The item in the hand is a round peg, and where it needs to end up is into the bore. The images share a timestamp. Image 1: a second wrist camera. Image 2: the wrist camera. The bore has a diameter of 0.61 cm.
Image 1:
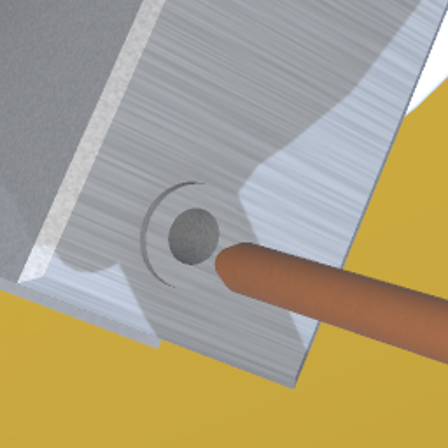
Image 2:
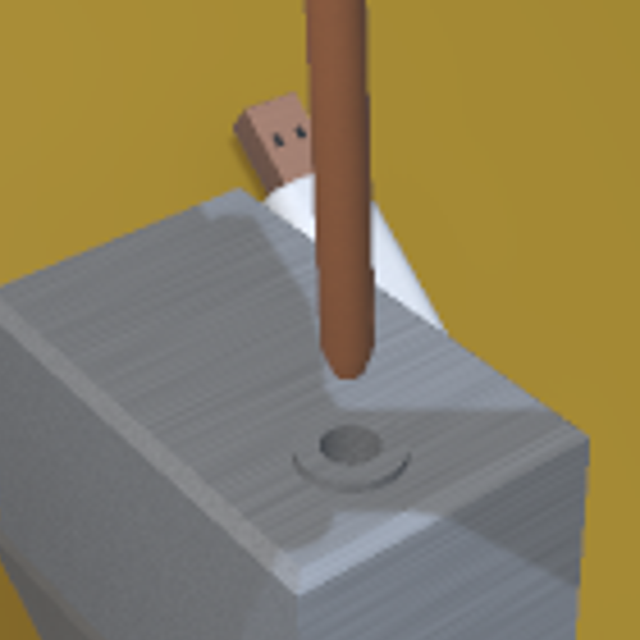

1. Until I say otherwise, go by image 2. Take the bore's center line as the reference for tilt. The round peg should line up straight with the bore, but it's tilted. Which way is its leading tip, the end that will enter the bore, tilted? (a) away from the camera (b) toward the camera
a
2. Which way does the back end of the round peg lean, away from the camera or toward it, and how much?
Toward the camera, 2 degrees.
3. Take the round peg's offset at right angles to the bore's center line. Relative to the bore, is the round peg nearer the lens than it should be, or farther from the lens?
Nearer
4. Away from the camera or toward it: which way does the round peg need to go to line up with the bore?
away
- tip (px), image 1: [229, 263]
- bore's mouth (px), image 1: [194, 236]
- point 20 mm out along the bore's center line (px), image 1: [297, 266]
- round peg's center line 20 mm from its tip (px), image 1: [334, 296]
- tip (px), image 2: [348, 369]
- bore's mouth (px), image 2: [350, 445]
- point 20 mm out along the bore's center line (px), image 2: [350, 273]
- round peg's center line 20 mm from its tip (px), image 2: [342, 190]
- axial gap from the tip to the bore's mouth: 11 mm
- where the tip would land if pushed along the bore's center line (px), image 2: [348, 461]
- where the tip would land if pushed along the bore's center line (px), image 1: [174, 246]
